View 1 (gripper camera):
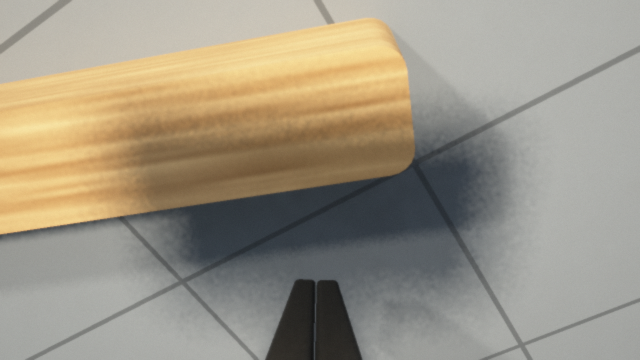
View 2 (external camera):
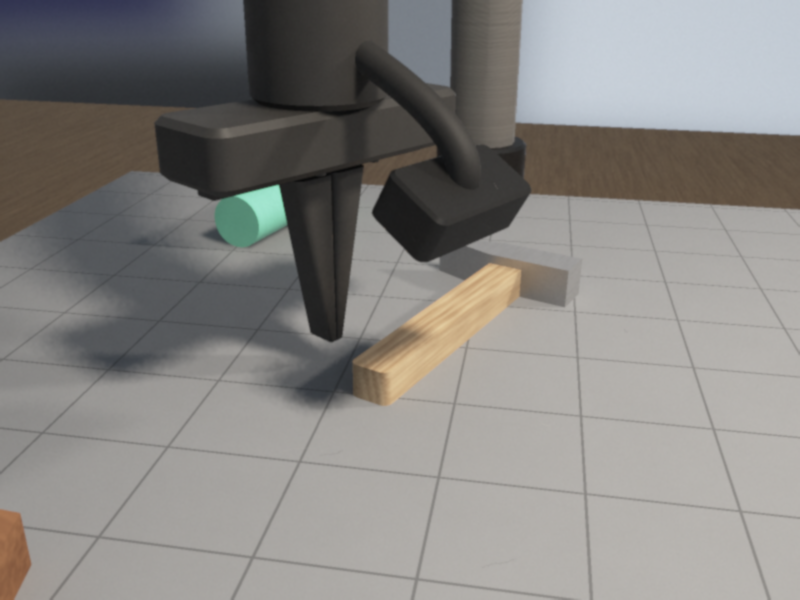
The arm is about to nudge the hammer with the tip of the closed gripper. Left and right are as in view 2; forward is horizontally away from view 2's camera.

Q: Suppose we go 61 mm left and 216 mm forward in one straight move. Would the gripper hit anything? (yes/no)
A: yes
